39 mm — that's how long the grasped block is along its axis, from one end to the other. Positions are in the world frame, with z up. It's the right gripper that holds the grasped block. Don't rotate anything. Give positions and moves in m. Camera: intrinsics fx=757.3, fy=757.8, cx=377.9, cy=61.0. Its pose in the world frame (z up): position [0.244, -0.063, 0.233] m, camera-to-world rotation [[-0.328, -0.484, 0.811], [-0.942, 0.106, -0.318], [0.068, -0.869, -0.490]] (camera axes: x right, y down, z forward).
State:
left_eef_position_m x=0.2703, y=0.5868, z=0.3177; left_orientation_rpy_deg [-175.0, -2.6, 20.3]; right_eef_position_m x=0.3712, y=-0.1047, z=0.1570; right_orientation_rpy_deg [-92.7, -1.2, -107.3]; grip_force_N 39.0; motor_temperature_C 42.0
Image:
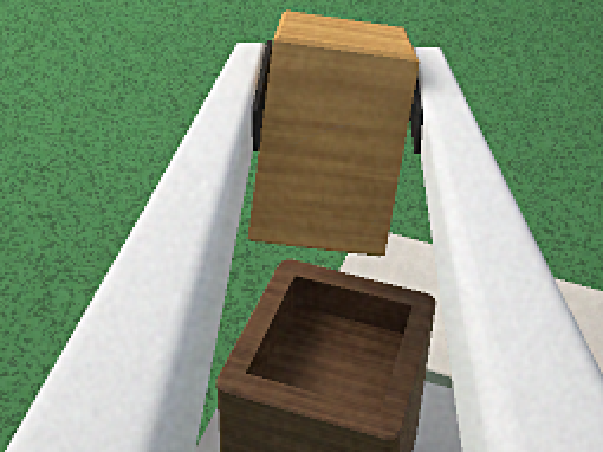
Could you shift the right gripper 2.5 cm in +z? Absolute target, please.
x=0.3712, y=-0.1047, z=0.1820
